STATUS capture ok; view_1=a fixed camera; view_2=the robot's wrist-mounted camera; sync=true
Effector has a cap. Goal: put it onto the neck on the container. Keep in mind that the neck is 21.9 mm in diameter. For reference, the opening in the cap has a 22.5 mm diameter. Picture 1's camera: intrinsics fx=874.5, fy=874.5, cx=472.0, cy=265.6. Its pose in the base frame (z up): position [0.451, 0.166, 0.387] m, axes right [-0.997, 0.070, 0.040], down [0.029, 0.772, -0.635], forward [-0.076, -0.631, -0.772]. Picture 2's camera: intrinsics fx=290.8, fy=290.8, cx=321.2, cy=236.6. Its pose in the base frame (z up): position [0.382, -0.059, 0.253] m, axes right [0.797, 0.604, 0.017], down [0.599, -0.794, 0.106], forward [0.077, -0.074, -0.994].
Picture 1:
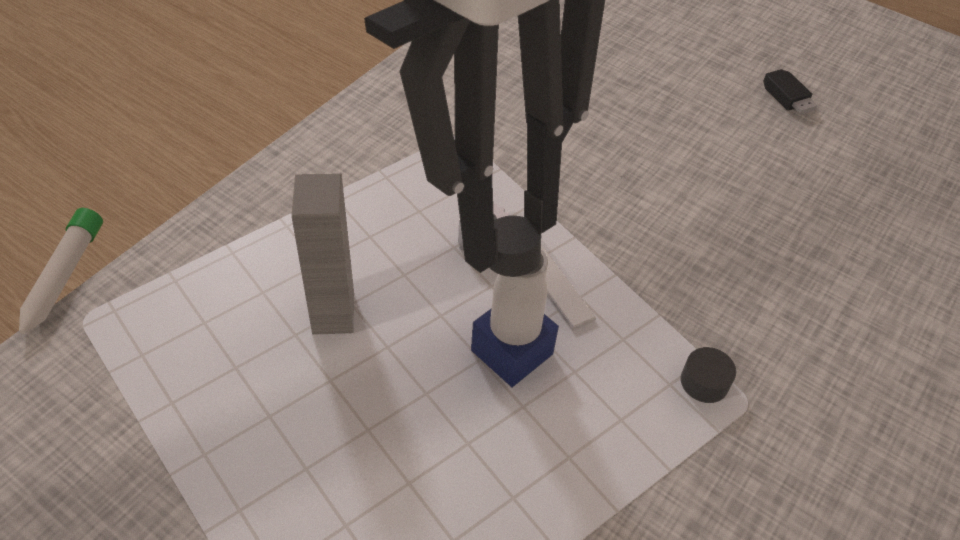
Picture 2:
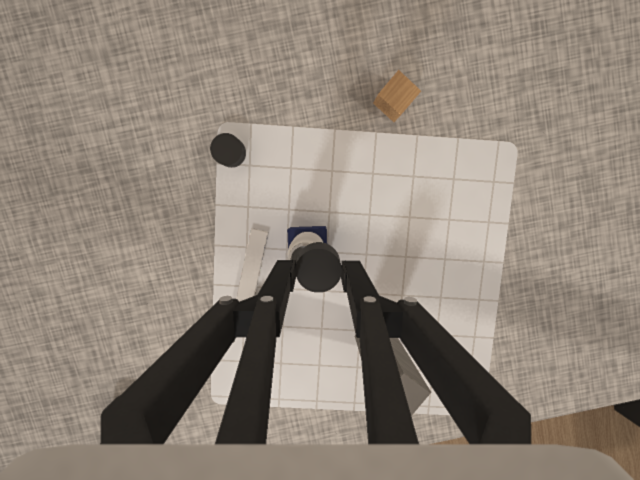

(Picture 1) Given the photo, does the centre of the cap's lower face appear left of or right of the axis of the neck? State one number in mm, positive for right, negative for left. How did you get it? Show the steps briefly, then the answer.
Leading end at x=512, y=257, neck at x=524, y=259
Gap along the axis ≈ 7.8 mm
Pushed straight on, it lands at x=511, y=268
Its miss has a component of 11.8 px left
Scale that way ≈ 2.17 px/mm
Offset = 11.8 / 2.17 = 5.4 mm
So: -5.4
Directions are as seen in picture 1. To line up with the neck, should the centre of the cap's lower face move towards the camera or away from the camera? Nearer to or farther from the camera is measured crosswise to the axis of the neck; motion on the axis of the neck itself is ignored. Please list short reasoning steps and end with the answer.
Leading end at x=512, y=257, neck at x=524, y=259
Gap along the axis ≈ 7.8 mm
Pushed straight on, it lands at x=511, y=268
Its miss has a component of 10.2 px towards the camera
Scale that way ≈ 1.66 px/mm
Offset = 10.2 / 1.66 = 6.1 mm
So: Away
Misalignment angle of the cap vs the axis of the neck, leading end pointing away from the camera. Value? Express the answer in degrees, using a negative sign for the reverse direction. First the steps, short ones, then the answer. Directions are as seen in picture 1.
If it were straight, the cap would be seen about 40° from end-on
It's seen about 46° from end-on
Its tail end leans 46 - 40 = 6° away from the camera, so its leading end points towards the camera
So: -6
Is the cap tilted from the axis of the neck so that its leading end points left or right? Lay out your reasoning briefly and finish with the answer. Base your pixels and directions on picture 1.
Leading end at x=512, y=257
10 mm back along its center line: x=512, y=241
If it were straight, that would be at x=514, y=243
The difference has a component of 2.2 px left
At about 2.26 px/mm, that's 2.2 / 2.26 = 1.0 mm
Its tail end leans asin(1.0 / 10) = 6° that way, so its leading end points right
So: Right
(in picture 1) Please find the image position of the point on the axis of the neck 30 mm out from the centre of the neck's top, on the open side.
x=530, y=215
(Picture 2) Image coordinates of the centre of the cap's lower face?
x=318, y=262
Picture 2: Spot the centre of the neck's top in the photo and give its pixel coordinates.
x=305, y=260
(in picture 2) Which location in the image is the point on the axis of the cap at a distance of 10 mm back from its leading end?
x=318, y=268
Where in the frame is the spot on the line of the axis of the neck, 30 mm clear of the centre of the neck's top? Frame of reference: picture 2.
x=302, y=270
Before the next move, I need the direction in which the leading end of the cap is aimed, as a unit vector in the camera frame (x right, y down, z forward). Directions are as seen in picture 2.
[-0.01, -0.24, 0.97]
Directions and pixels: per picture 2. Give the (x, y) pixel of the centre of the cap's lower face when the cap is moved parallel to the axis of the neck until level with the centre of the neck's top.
x=318, y=260
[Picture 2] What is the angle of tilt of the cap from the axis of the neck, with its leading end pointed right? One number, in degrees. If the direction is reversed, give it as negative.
1
